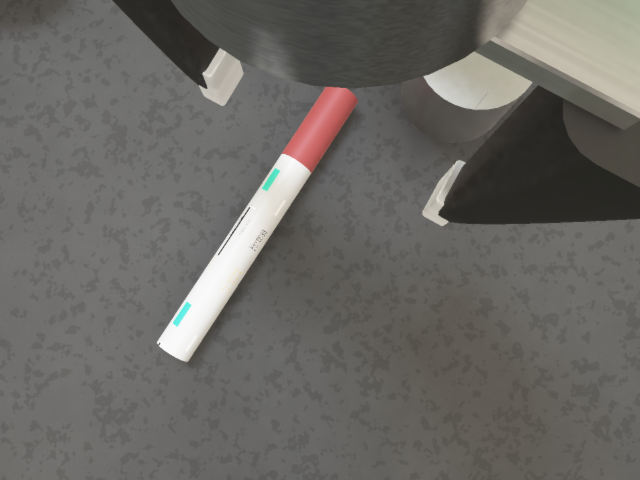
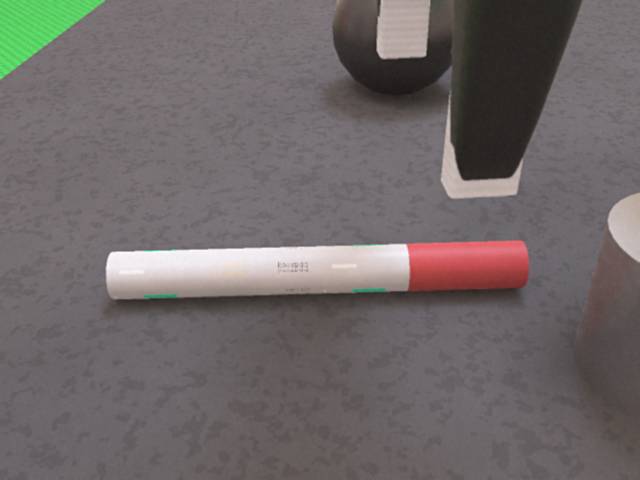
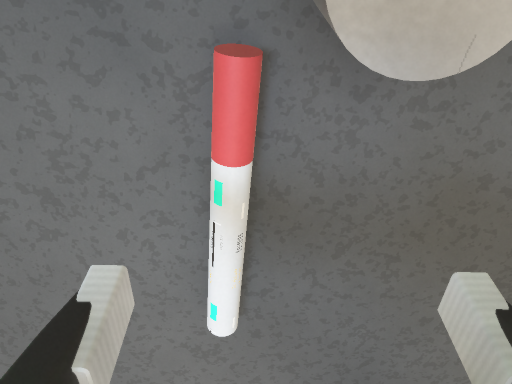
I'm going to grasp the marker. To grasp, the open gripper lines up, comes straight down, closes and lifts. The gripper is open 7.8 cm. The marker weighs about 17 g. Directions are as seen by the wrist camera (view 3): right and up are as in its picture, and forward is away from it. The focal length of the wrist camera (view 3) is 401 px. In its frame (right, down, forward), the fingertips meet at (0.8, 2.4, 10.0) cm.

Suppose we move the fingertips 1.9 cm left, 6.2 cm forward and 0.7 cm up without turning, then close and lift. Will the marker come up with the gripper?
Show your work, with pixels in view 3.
Open fingertips: (131, 233) and (324, 237)
Their height above the table: 1.9 cm
Way in: clear.
Between the pads: nothing. They close 0.3 cm short of it.
Answer: No.
